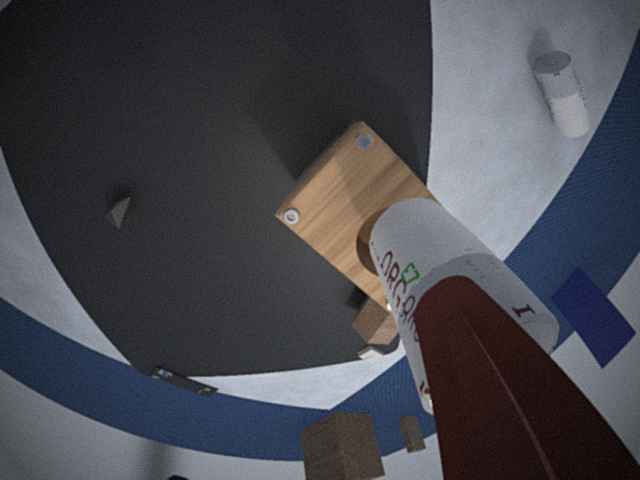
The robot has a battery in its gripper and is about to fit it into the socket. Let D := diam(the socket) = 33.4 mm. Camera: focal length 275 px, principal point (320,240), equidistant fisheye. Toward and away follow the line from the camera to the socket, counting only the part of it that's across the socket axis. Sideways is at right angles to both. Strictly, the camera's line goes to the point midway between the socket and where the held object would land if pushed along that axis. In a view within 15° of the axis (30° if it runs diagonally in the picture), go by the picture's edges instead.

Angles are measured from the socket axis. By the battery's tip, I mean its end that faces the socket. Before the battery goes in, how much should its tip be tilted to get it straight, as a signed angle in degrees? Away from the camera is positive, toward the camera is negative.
+5.5°
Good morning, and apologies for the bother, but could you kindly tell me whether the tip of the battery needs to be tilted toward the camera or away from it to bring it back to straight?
Away
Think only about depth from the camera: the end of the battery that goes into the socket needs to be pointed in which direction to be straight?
Away from the camera
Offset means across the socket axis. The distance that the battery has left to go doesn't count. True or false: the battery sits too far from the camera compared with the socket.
False
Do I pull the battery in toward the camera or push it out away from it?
Push it out away from the camera, 5.0 mm.
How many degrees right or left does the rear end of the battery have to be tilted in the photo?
3.2° left.
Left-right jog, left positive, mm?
7.0 mm
